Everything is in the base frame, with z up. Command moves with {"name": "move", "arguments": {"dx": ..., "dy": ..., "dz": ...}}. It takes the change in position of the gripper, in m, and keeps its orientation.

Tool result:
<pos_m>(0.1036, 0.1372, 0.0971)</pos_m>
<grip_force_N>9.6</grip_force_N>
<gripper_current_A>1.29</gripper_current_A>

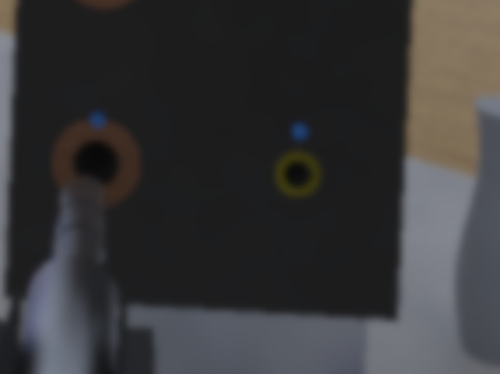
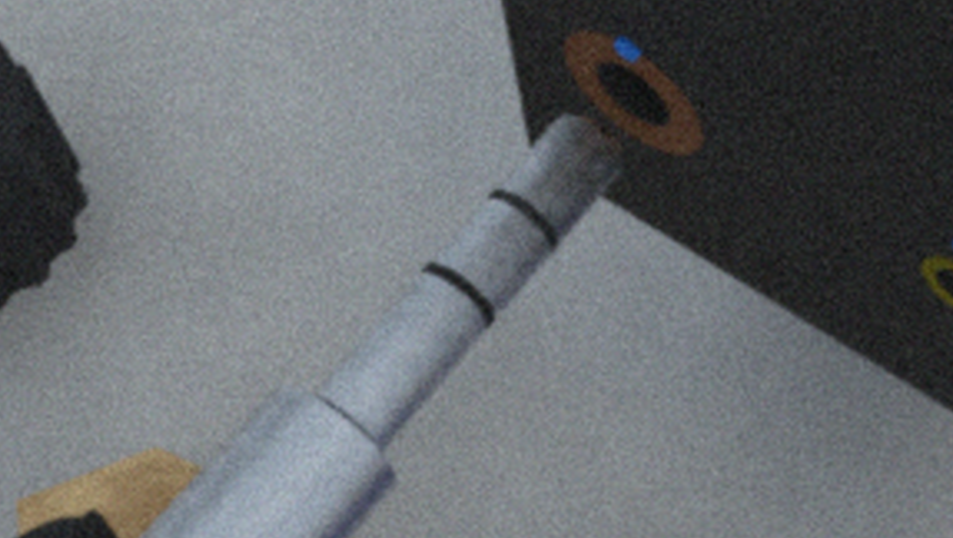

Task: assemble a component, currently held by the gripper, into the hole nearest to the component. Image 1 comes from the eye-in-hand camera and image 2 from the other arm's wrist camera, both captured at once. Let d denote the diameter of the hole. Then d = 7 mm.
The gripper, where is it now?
(0.1036, 0.1372, 0.0971)
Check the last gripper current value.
1.29 A
